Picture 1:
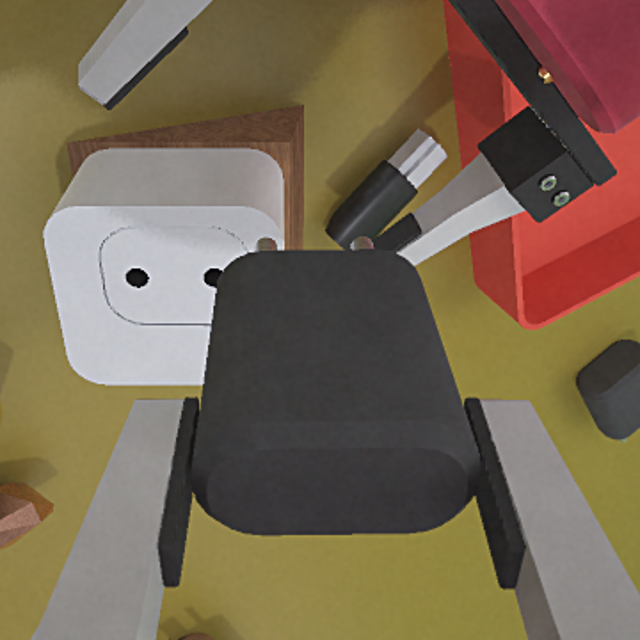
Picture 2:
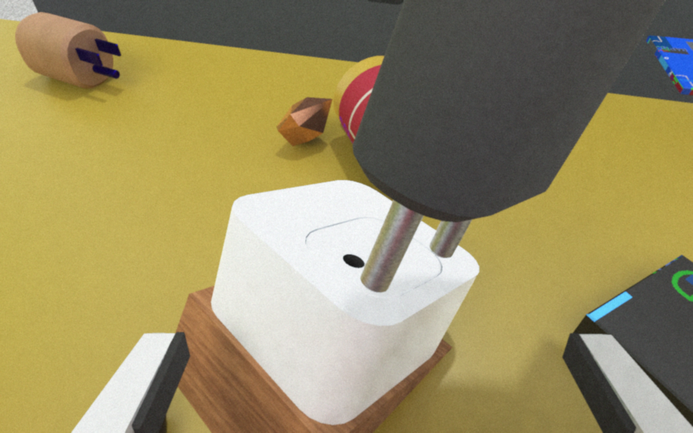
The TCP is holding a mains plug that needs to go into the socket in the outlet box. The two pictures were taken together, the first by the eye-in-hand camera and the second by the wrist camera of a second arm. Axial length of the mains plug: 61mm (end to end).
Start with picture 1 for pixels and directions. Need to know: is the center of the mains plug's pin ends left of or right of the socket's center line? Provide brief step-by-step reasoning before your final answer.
Leading end at [314, 245], socket at [176, 278]
Gap along the axis ≈ 22.4 mm
Pushed straight in, it lands at [311, 192]
Its miss has a component of 124.0 px right
Scale that way ≈ 4.26 px/mm
Offset = 124.0 / 4.26 = 29.1 mm
So: right
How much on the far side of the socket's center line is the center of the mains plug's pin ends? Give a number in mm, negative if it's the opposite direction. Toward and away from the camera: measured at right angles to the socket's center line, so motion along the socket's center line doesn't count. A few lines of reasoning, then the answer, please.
Picture 1: leading end at [314, 245], socket at [176, 278]
Picture 2: leading end at [409, 266], socket at [376, 252]
Let g be the gap along the axis, d the offset away from picture 1's camera, and s the offset to the right in picture 1
s ≈ 29.1 mm
In picture 1 it looks -12.6 mm out along the axis: 0.58 g + 0.8 d - 0.12 s = -12.6
In picture 2 it looks -0.1 mm out along the axis: 0.87 g + 0.29 d - 0.4 s = -0.1
Solving: g = 22.5 mm, d = -27.7 mm
So: -27.7
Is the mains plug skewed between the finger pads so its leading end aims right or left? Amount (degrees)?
1 deg left
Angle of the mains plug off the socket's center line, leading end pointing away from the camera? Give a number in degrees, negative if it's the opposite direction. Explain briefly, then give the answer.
Leading end at [314, 245]
50 mm back along its center line: [331, 428]
If it were straight, that would be at [323, 436]
The difference has a component of 9.5 px closer to the camera
At about 5.34 px/mm, that's 9.5 / 5.34 = 1.8 mm
Its rear end leans asin(1.8 / 50) = 2° that way, so its leading end points farther from the camera
So: 2
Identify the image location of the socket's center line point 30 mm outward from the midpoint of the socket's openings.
[155, 360]
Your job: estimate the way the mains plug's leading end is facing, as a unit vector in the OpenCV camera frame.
[-0.01, -0.46, 0.89]
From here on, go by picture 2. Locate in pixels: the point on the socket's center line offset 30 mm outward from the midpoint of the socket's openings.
[420, 147]
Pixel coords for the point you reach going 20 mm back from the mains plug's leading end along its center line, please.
[465, 154]
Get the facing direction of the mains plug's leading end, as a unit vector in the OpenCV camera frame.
[-0.31, 0.82, 0.48]
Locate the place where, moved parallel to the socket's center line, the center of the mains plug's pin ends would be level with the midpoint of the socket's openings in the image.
[364, 364]
